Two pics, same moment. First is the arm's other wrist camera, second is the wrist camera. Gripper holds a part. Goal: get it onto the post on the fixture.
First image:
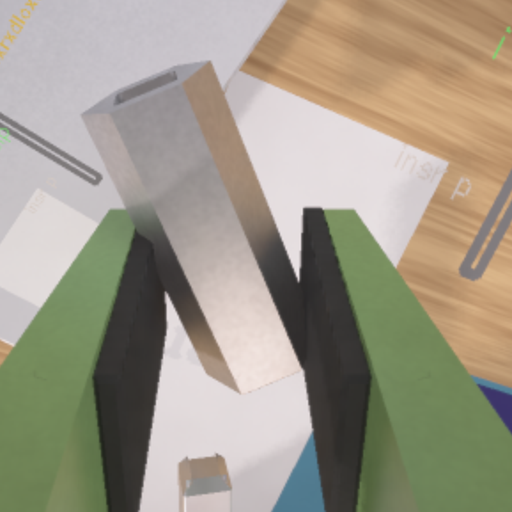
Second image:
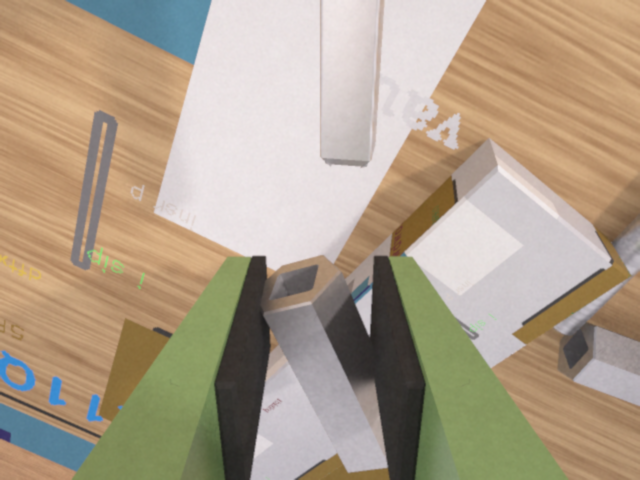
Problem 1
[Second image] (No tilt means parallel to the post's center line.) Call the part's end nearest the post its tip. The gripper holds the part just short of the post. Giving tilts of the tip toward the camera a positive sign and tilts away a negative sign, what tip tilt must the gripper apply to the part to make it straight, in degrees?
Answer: +5°
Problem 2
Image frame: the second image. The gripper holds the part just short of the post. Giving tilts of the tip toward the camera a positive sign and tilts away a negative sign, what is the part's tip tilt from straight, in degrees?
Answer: -5°
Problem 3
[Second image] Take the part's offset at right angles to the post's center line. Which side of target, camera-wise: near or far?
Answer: Near.
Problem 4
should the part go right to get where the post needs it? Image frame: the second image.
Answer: yes
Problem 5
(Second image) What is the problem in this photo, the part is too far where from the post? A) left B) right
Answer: A
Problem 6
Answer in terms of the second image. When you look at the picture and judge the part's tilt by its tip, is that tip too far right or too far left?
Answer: The tip is too far left.
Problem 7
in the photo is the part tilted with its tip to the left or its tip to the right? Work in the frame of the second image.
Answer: left
